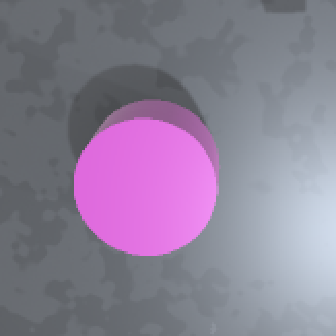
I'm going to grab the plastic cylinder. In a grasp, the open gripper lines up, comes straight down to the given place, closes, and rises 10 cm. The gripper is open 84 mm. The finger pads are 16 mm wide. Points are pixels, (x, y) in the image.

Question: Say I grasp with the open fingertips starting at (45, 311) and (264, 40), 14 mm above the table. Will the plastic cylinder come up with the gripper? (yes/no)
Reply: yes
